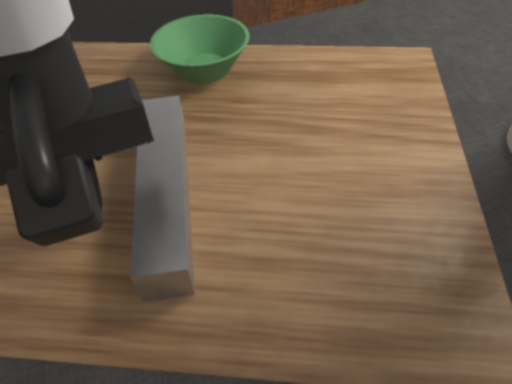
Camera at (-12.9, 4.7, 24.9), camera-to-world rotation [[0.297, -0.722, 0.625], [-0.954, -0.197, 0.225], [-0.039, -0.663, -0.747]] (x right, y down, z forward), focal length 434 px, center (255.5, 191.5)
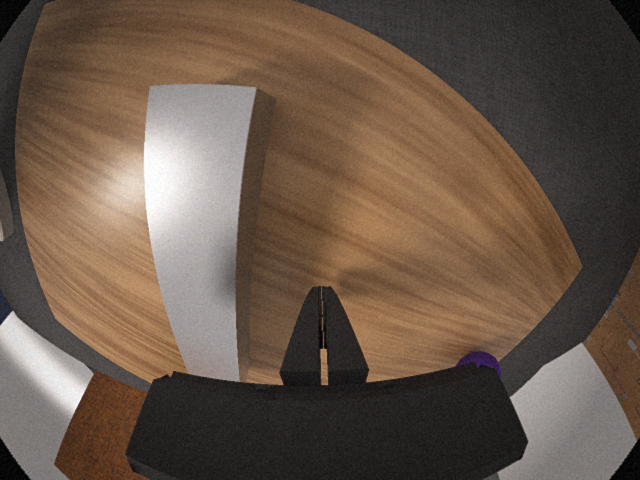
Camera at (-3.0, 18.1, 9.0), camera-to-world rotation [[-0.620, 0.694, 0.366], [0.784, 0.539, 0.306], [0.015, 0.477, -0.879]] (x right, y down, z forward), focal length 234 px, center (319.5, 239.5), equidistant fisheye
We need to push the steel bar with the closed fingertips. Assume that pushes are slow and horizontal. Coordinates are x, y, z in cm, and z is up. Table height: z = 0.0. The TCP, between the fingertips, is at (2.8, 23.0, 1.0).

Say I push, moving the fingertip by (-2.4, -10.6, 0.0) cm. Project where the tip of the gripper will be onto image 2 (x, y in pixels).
(147, 121)

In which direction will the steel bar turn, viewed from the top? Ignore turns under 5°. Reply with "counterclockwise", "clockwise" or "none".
counterclockwise
